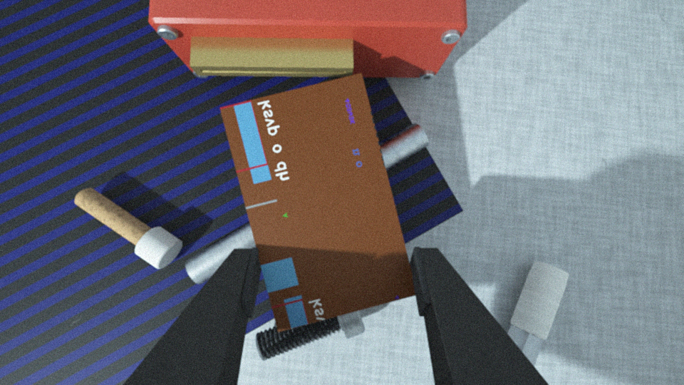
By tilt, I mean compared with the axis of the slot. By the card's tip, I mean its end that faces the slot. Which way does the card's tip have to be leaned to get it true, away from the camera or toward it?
Away

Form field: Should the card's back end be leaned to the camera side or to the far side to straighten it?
The back end should be leaned 5° to the camera side.

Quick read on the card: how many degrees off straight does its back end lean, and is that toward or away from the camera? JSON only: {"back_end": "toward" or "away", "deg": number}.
{"back_end": "away", "deg": 5}

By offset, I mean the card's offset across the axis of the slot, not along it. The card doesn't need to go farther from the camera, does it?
Yes, it does.

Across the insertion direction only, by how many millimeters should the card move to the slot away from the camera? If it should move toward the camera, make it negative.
+4.2 mm

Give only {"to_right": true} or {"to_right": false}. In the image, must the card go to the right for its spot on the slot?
{"to_right": false}

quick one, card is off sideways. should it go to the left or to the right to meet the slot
to the left

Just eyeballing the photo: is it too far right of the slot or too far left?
It's too far right.

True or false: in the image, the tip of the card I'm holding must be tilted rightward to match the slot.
True
